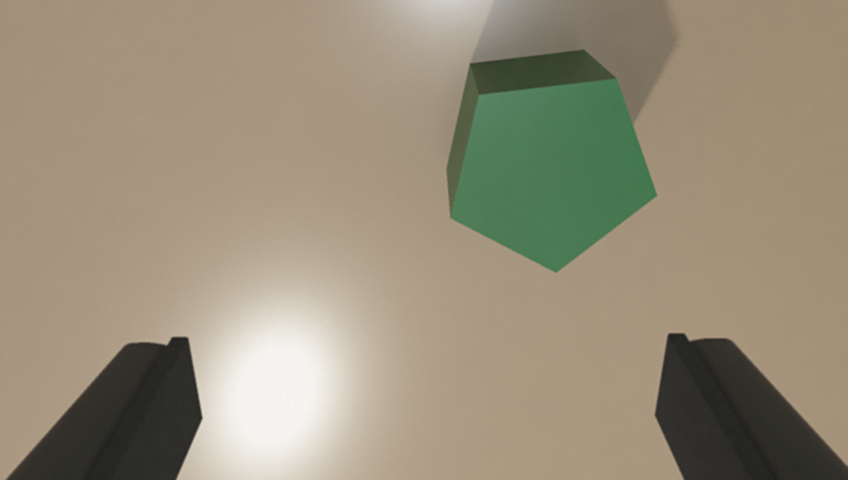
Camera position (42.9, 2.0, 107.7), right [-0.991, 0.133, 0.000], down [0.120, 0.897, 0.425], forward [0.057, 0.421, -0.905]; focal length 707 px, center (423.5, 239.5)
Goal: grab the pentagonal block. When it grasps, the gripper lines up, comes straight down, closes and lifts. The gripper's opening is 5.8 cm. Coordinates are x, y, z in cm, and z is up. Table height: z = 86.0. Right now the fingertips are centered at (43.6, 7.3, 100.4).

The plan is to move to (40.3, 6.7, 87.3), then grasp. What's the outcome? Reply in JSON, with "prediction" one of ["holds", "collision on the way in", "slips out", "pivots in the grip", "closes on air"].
{"prediction": "holds"}
